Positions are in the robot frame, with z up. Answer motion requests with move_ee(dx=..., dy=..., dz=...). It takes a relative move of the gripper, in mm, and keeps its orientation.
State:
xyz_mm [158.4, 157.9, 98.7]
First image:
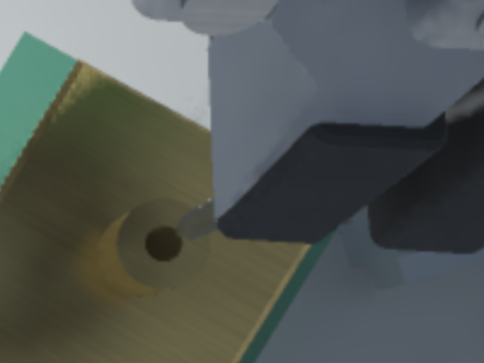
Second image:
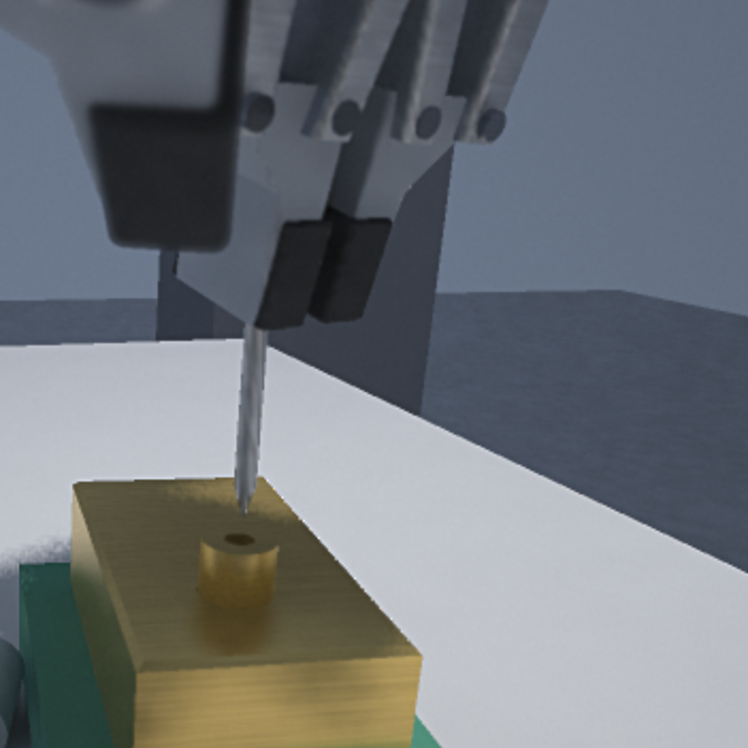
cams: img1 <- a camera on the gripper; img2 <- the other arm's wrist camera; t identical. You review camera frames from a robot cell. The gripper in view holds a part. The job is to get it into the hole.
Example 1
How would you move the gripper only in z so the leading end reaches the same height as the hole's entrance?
move_ee(dx=0.0, dy=0.0, dz=-4.4)
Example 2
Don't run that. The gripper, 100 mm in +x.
move_ee(dx=100.0, dy=0.0, dz=0.0)
